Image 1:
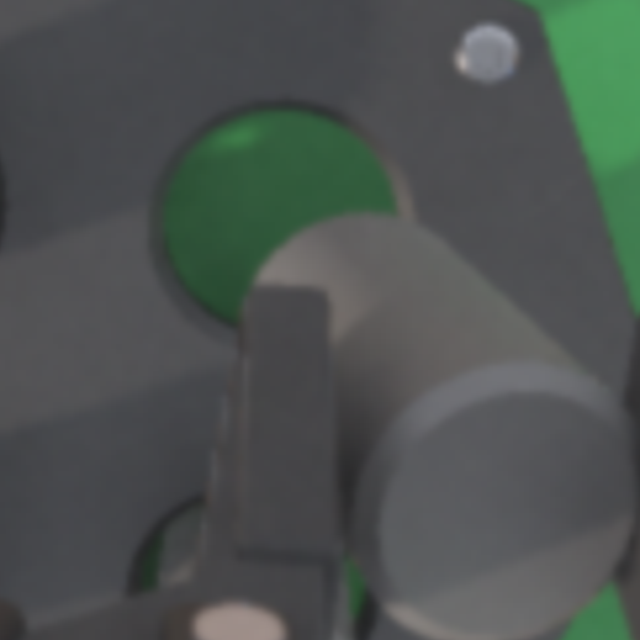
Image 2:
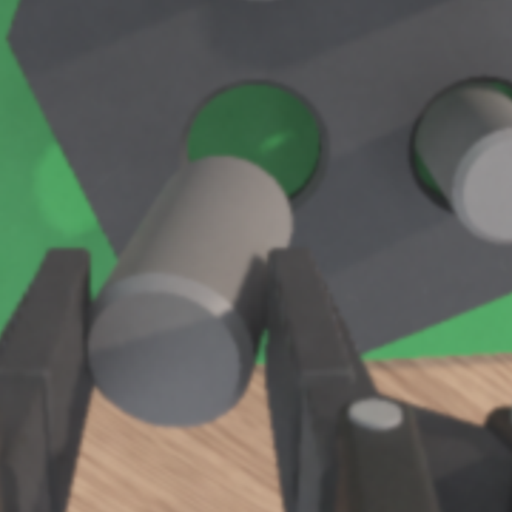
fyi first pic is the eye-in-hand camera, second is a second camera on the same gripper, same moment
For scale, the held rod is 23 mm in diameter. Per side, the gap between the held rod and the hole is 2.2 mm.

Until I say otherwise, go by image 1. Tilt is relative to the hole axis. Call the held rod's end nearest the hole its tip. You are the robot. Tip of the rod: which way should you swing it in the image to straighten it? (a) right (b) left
a

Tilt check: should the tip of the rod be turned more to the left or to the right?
right

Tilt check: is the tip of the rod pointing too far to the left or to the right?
left

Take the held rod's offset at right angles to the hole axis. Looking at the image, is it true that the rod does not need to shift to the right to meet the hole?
Yes

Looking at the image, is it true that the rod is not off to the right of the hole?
No

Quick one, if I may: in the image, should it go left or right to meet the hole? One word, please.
left
